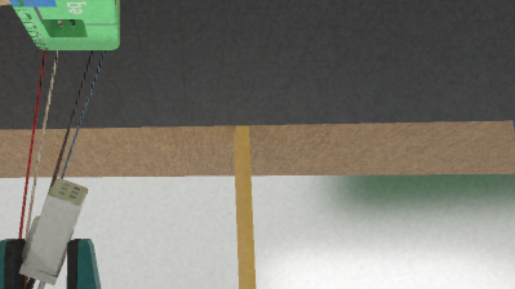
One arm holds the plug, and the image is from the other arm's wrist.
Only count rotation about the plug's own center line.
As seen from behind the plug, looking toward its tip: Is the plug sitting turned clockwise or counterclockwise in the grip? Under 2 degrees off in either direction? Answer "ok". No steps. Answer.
counterclockwise
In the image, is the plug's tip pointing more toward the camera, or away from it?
toward
